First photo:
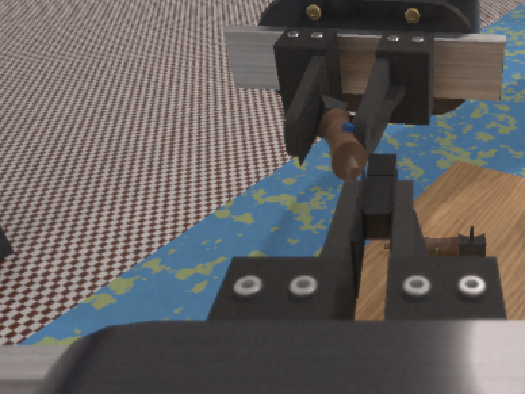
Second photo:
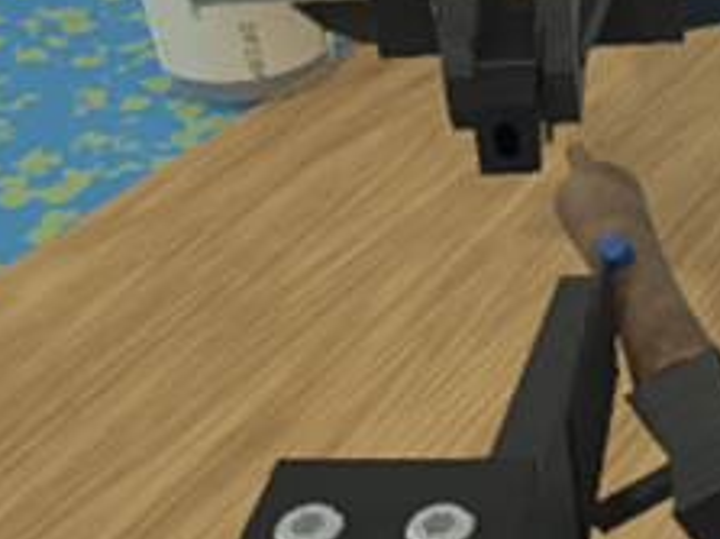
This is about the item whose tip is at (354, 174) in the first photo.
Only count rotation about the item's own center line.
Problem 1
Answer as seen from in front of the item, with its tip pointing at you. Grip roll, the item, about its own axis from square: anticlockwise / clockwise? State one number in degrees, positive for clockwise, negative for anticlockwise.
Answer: 20

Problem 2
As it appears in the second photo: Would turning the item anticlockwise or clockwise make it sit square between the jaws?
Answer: Clockwise
